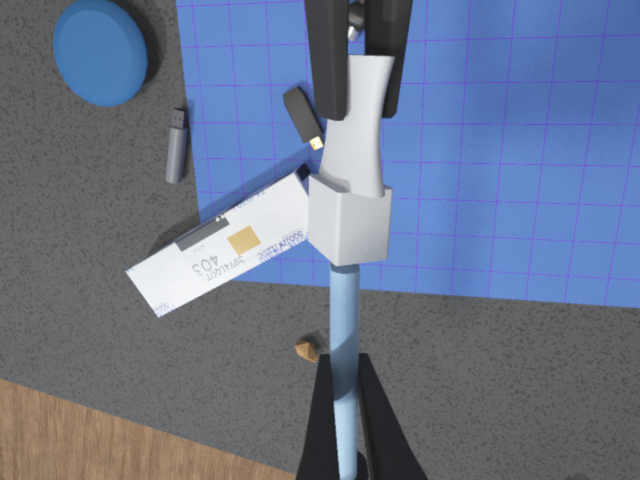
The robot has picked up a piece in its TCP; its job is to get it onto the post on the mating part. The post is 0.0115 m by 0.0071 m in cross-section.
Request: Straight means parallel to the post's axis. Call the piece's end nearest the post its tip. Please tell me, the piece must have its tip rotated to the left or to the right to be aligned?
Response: To the right.

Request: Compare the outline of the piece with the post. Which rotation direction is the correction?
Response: Clockwise

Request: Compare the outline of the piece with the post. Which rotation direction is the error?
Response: Counterclockwise

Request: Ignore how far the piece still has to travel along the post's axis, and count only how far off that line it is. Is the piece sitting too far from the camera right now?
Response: Yes
